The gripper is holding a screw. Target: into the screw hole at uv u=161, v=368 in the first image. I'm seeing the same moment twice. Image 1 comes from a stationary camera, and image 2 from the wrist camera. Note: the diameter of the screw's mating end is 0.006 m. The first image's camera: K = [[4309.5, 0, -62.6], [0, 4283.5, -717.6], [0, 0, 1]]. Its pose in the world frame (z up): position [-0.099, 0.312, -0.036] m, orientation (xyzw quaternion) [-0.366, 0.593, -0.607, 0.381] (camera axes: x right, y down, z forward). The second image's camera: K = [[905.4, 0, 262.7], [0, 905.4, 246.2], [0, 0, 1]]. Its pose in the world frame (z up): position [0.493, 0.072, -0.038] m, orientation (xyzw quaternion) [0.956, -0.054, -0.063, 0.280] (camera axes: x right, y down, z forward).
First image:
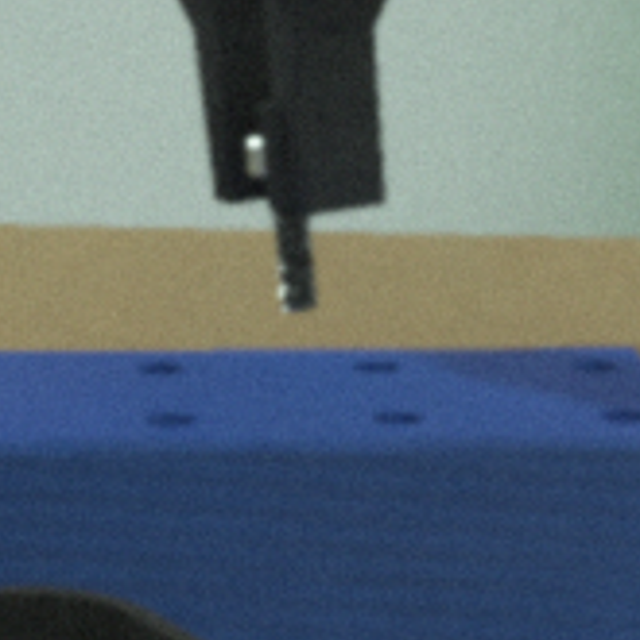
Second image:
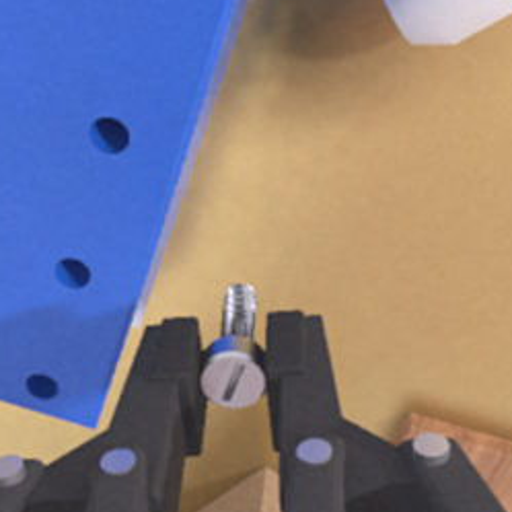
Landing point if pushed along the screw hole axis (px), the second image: (241, 290)
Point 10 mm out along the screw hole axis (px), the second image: (95, 162)
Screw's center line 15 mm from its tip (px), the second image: (236, 342)
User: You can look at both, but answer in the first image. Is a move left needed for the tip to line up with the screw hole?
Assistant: Yes
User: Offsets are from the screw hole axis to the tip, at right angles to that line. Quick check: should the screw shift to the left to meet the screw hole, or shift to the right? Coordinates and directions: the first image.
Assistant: It should shift to the left.
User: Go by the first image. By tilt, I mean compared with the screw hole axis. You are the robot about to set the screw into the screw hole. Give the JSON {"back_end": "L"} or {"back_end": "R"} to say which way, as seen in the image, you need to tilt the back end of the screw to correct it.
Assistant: {"back_end": "R"}
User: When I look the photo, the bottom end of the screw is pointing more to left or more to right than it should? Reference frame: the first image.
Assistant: right
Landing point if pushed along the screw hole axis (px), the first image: (300, 321)
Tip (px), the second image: (240, 295)
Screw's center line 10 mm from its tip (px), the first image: (293, 242)
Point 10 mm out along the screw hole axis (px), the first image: (160, 298)
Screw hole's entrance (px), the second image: (109, 135)
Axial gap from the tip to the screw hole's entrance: 1.8 mm
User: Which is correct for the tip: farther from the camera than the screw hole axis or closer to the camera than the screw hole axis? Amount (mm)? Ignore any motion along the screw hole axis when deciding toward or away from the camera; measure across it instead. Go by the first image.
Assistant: 32.3 mm farther
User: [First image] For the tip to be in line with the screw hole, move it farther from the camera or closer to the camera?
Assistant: Closer
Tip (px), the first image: (300, 309)
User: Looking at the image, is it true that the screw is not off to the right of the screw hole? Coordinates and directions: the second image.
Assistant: No
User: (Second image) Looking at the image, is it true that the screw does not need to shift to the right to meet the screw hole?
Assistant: Yes
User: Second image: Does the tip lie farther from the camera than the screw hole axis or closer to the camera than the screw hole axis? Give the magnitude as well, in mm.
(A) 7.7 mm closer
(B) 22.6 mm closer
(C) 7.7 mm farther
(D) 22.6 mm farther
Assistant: D
